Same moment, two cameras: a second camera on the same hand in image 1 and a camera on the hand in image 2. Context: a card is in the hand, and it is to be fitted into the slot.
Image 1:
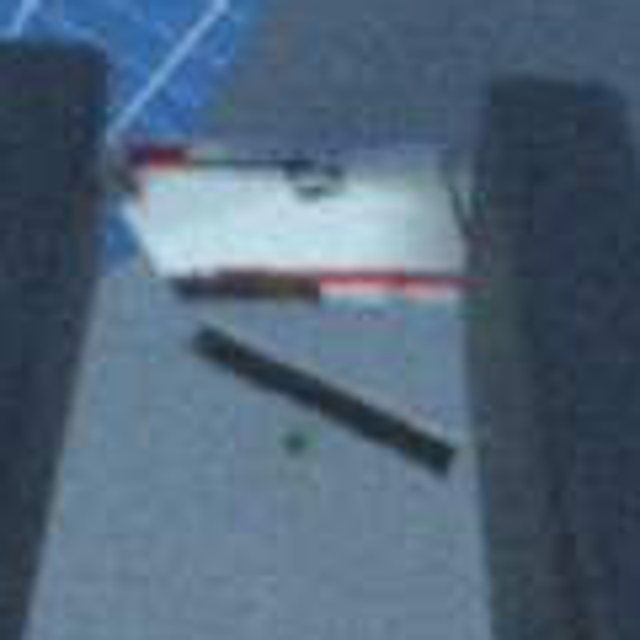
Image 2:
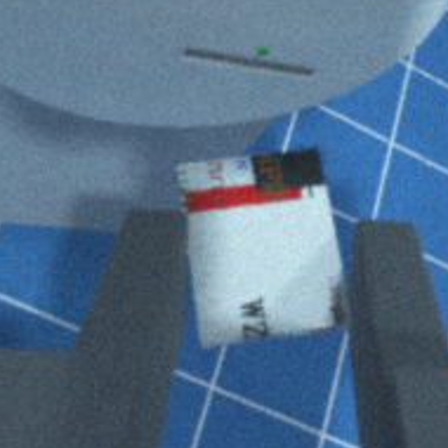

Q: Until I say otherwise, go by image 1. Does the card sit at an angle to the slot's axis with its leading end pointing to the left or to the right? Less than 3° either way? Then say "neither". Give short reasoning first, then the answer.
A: Leading end at (331, 290)
30 mm back along its center line: (270, 165)
If it were straight, that would be at (296, 152)
The difference has a component of 28.2 px to the left
At about 14.69 px/mm, that's 28.2 / 14.69 = 1.9 mm
Its back end leans asin(1.9 / 30) = 4° that way, so its leading end points to the right
So: Right
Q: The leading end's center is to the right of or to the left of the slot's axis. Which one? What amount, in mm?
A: Right, 3.2 mm
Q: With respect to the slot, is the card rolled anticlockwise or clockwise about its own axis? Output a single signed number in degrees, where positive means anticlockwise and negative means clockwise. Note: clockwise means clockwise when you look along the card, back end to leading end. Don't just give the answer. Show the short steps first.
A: Across its leading end, its midline runs from (183, 288) to (482, 293)
Matched to the slot, that would run from (200, 230) to (467, 353)
So it's rolled about 24° anticlockwise
So: 24
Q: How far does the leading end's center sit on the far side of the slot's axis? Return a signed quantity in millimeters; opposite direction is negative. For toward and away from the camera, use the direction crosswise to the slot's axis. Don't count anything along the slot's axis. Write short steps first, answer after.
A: Image 1: leading end at (331, 290), slot at (320, 396)
Image 2: leading end at (248, 158), slot at (251, 64)
Let g be the gap along the axis, d the offset away from image 1's camera, and s the offset to the right in image 1
s ≈ 3.2 mm
In image 1 it looks 7.6 mm out along the axis: 0.28 g + 0.96 d - 0.03 s = 7.6
In image 2 it looks 15.7 mm out along the axis: 0.85 g + 0.51 d + 0.14 s = 15.7
Solving: g = 15.9 mm, d = 3.4 mm
So: 3.4
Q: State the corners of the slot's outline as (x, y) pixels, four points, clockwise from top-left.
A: (201, 321), (458, 445), (444, 473), (187, 348)
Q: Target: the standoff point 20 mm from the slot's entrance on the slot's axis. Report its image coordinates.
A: (298, 325)
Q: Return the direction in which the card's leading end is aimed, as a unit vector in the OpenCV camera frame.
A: [0.14, 0.39, 0.91]
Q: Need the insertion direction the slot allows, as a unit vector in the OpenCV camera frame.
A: [0.08, 0.42, 0.90]
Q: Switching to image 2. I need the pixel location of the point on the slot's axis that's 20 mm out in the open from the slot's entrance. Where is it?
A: (262, 168)
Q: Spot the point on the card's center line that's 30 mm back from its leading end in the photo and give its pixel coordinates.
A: (275, 324)
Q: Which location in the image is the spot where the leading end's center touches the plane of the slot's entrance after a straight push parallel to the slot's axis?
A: (240, 78)
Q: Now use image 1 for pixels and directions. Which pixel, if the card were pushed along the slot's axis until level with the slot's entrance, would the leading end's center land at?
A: (346, 349)
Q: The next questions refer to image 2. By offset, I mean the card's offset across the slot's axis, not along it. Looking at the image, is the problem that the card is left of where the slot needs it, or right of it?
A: It's left of it.
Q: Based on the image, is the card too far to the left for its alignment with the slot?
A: Yes
